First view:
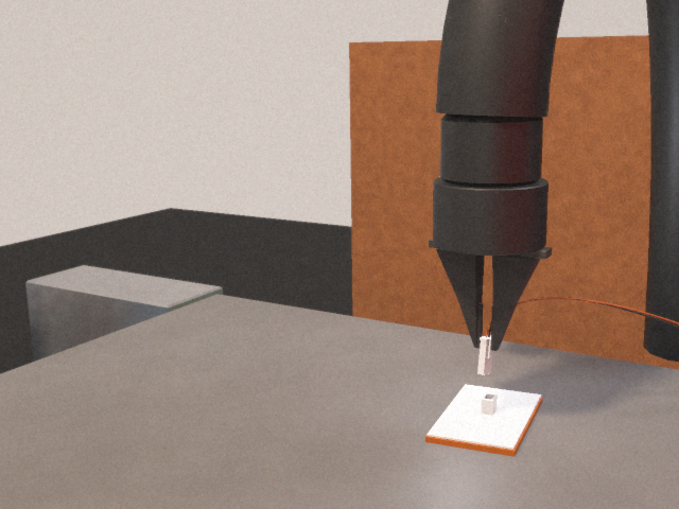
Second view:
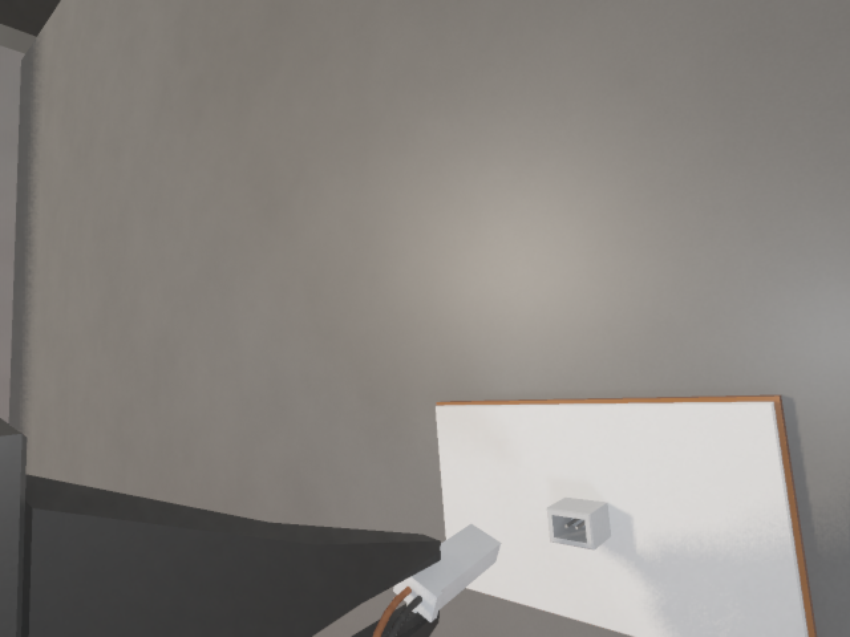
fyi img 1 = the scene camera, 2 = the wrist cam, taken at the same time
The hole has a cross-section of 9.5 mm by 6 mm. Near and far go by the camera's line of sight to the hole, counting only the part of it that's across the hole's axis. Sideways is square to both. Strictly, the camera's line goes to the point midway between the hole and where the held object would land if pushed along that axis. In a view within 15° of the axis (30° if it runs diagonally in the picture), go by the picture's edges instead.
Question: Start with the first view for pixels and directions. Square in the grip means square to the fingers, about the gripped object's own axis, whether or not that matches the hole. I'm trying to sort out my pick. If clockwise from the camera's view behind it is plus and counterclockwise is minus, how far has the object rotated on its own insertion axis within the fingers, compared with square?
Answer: 17°
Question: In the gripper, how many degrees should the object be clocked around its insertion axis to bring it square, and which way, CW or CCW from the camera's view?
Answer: 17° CCW
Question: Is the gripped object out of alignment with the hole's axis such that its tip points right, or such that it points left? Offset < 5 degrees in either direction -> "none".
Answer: none
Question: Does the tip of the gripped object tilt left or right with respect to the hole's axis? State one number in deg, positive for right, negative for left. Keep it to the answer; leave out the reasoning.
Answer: -4
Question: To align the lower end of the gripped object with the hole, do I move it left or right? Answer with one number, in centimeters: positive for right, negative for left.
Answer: 0.42
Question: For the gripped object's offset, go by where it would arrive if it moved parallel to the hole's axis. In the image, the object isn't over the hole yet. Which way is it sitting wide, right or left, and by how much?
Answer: Left, 4.2 mm
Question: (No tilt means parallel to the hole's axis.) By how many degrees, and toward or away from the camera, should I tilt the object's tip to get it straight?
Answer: 2 degrees, away from the camera.
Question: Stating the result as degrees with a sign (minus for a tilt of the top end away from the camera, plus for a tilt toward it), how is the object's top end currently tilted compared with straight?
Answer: -2°
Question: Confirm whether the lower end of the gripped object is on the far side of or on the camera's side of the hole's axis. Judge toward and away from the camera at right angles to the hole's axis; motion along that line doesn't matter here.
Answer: camera's side
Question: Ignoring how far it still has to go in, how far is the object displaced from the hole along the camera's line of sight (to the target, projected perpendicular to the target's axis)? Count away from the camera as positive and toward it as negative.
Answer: -11.4 mm
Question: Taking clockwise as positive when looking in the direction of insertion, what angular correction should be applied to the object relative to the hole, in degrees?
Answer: -24°
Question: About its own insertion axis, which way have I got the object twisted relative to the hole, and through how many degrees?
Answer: Clockwise, through 24 degrees.
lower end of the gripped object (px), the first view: (484, 373)
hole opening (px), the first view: (489, 396)
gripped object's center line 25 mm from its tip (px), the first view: (487, 341)
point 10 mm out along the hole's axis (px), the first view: (489, 384)
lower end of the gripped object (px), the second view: (484, 542)
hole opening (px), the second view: (569, 528)
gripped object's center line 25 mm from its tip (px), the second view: (423, 587)
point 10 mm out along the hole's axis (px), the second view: (551, 540)
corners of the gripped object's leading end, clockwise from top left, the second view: (471, 523), (501, 542), (496, 561), (466, 541)
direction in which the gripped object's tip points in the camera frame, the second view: [0.61, -0.03, 0.79]
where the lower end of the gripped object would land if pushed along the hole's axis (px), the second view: (528, 516)
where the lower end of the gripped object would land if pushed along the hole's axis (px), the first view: (483, 402)
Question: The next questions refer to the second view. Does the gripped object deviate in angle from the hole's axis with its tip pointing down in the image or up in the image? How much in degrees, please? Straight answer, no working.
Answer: up, 4 degrees
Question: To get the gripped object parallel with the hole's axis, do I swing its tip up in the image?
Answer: no
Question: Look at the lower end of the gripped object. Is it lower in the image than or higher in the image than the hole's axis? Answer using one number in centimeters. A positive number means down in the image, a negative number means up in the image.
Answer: -0.78
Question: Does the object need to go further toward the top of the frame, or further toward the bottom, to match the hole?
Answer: Further toward the bottom
